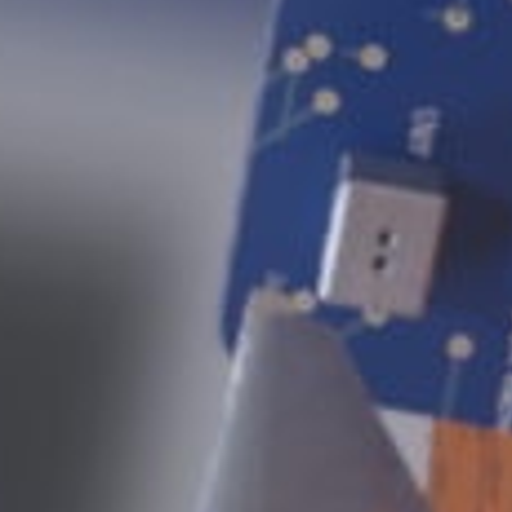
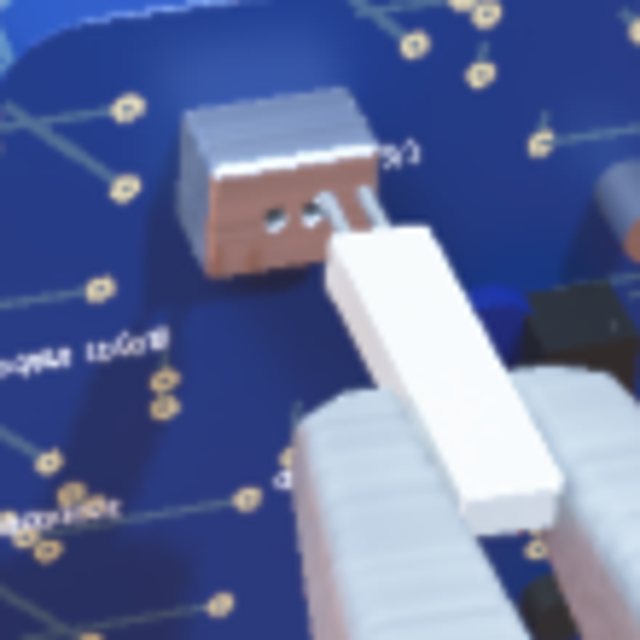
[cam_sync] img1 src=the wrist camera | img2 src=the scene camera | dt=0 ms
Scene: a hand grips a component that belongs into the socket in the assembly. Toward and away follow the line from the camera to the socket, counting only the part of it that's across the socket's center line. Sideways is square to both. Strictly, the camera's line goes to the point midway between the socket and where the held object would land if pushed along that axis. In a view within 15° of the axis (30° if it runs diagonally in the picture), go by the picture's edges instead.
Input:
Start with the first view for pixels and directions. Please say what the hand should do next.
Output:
Twist the component 3 degrees anticlockwise, as seen from its rear end. Shift the component 9.0 mm to the right and 0.7 mm further from the camera. Then push it straight in.

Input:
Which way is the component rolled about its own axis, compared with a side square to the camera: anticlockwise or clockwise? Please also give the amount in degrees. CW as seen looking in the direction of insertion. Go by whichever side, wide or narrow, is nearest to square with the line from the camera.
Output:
Hard to tell from this view: probably between 22 degrees clockwise and 6 degrees anticlockwise. A closer look or another angle would help.
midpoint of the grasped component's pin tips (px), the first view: (272, 290)
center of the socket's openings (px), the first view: (383, 251)
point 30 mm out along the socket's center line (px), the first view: (381, 437)
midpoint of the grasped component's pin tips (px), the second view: (344, 195)
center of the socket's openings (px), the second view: (294, 215)
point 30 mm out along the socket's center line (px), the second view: (445, 507)
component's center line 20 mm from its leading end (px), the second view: (446, 391)
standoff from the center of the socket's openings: 10.1 mm
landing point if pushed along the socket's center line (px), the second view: (295, 103)
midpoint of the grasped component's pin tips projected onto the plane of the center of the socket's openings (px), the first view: (279, 237)
